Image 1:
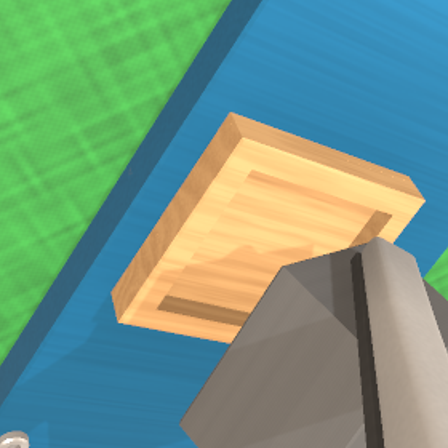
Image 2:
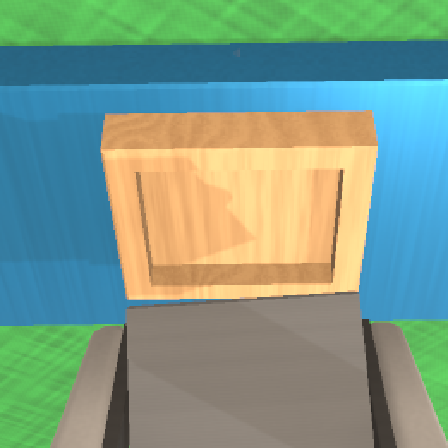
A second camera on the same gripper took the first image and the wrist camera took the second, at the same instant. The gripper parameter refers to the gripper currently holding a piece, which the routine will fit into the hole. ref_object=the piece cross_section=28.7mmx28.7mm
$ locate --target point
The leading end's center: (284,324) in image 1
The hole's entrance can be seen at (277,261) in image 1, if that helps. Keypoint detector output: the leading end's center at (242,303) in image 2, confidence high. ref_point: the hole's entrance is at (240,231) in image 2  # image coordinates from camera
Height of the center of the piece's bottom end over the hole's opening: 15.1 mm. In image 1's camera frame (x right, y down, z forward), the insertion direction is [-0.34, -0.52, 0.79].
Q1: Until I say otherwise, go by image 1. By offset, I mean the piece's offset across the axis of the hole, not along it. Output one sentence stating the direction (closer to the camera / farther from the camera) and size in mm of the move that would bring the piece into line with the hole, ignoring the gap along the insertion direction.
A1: Move it 4 mm farther from the camera.
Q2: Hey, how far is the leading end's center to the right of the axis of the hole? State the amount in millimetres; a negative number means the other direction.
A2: -3
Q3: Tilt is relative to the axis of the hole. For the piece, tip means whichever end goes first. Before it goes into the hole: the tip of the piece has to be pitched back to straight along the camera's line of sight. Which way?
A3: Away from the lens
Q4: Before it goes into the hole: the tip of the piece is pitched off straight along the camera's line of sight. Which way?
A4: Toward the lens
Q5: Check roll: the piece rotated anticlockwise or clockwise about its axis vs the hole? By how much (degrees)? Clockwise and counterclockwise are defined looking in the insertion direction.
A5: 0°
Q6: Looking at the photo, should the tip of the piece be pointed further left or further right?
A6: It should be pointed further right.
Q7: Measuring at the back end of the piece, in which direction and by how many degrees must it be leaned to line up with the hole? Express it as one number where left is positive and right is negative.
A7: +20°
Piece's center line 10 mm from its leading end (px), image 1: (332,373)
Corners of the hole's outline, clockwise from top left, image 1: (251,169), (393,215), (299,338), (155,309)
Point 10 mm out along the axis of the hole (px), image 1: (297,305)
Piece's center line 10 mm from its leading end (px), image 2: (246,380)
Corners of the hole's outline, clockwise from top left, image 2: (134,171), (344,168), (332,283), (151,286)
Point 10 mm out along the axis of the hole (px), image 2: (241,289)
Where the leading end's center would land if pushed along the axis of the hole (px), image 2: (241,213)
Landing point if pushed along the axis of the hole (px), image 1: (255,254)
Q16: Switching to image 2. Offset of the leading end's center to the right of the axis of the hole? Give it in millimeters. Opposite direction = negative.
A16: 0
